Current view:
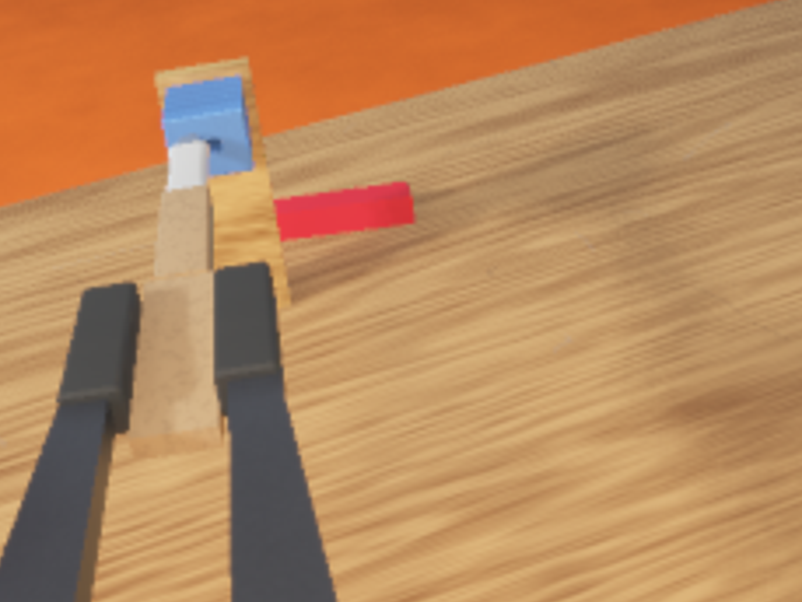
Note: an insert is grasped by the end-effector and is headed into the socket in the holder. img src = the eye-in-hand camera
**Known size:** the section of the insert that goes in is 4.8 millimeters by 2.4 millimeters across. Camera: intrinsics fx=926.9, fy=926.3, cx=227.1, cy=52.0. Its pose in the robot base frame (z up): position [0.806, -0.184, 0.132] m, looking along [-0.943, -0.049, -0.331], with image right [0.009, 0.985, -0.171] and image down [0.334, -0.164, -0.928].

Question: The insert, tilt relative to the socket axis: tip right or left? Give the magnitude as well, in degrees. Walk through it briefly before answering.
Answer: Tip at [190, 136]
50 mm back along its center line: [183, 292]
If it were straight, that would be at [180, 277]
The difference has a component of 3.5 px right
At about 6.71 px/mm, that's 3.5 / 6.71 = 0.5 mm
Its tail end leans asin(0.5 / 50) = 1° that way, so its tip points left
=> Left, 1 deg
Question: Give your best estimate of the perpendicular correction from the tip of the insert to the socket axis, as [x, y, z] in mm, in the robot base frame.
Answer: [0.0, 3.2, -3.0]
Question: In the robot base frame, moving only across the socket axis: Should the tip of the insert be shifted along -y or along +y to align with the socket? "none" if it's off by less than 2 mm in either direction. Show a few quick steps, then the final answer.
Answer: Move right ≈ 3.7 mm, along [0.00, 0.97, -0.22]
Move farther from the camera ≈ 2.3 mm, along [0.00, -0.22, -0.97]
y: 3.7 × 0.97 + 2.3 × -0.22 = 3.1 mm
=> +y
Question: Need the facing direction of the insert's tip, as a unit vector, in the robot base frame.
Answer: [-1.00, 0.00, 0.05]
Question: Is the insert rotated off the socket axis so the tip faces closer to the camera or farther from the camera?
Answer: Closer
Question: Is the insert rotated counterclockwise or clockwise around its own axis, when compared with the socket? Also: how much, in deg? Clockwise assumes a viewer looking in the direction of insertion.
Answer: Hard to tell from this view: somewhere between 22 deg clockwise and 16 deg counterclockwise. A closer look or another angle would help.
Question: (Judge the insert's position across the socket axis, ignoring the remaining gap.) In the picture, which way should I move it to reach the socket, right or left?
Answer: right
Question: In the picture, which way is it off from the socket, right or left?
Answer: left
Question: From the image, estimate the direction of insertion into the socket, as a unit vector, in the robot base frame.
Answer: [-1.00, 0.00, 0.00]
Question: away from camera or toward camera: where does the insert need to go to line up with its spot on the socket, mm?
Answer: away from camera, 2.3 mm
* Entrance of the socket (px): [208, 146]
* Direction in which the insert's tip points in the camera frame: [-0.02, -0.38, 0.92]
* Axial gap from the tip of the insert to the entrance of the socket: 0.2 mm
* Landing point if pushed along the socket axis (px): [190, 135]
